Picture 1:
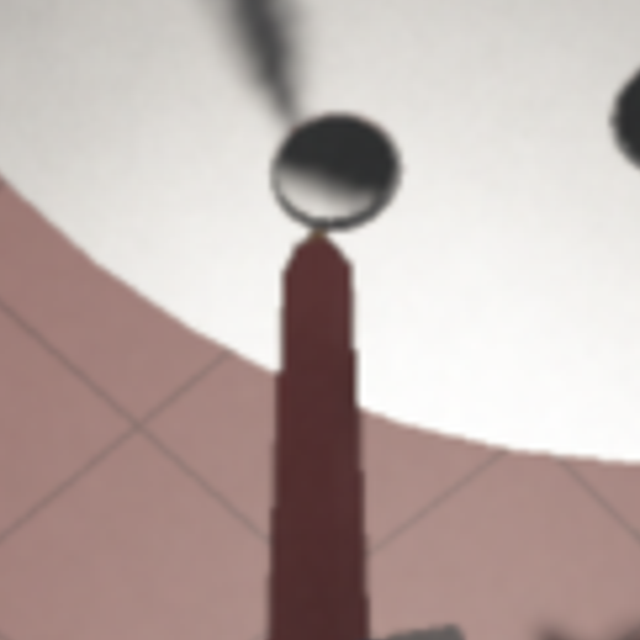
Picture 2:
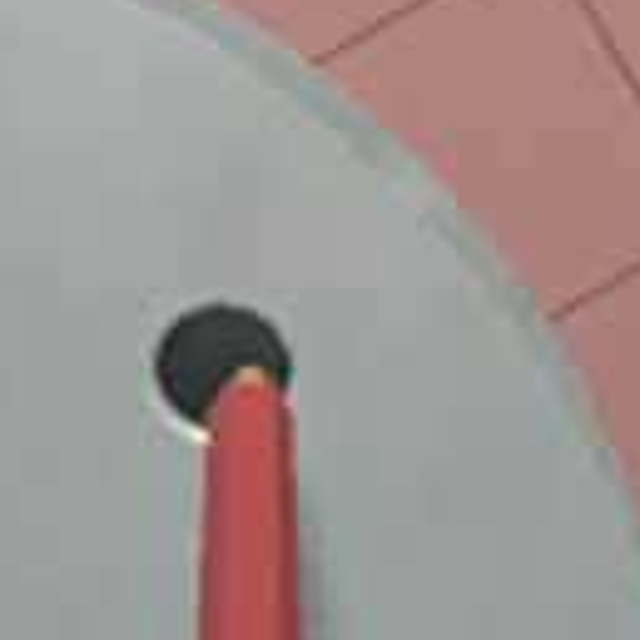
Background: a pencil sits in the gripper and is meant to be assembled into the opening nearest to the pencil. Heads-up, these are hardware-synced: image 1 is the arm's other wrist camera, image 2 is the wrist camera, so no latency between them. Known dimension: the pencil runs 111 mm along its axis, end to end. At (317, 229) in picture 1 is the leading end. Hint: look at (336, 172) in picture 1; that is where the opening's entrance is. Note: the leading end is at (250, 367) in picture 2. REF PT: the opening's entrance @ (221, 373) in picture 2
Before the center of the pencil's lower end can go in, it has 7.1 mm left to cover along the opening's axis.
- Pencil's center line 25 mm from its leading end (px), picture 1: (317, 320)
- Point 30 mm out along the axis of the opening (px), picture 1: (365, 296)
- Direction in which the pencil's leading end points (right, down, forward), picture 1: [0.01, -0.41, 0.91]
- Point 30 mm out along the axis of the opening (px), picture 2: (191, 474)
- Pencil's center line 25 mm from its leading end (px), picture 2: (250, 477)
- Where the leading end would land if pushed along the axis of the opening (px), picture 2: (255, 345)
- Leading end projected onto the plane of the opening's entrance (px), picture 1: (311, 202)
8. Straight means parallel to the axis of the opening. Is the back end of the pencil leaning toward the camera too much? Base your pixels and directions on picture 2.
No
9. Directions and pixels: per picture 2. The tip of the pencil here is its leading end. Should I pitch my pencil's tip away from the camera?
Yes.
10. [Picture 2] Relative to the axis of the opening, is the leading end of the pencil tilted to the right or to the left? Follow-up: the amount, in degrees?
6° left
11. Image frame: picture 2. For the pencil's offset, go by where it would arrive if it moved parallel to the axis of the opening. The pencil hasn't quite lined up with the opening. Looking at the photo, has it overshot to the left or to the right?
It has overshot to the right.
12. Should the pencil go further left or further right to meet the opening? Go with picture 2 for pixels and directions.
left
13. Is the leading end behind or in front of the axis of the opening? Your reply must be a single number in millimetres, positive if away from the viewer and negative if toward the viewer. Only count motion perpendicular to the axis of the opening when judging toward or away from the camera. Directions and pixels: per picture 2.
-3.8
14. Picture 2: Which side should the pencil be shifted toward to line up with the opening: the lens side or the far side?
the far side
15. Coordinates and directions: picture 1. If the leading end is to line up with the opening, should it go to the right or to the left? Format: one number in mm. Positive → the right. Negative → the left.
+3.5
